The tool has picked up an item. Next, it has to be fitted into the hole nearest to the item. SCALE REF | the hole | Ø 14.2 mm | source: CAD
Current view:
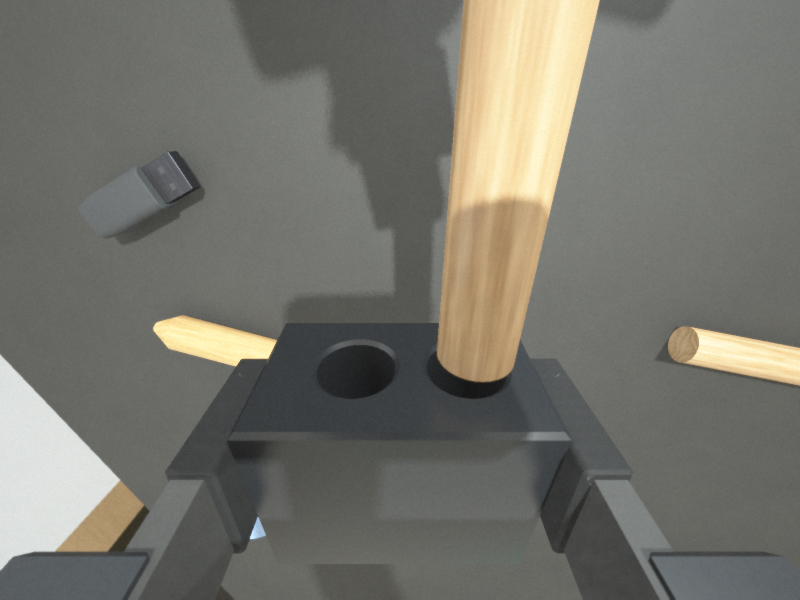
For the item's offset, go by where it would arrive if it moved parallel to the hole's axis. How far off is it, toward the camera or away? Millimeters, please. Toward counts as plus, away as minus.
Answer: +2.3 mm

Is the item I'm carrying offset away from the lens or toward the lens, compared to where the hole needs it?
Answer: It's offset toward the lens.

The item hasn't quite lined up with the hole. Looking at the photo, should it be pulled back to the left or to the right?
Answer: It should be pulled back to the left.

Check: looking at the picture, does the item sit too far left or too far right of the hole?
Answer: Too far right
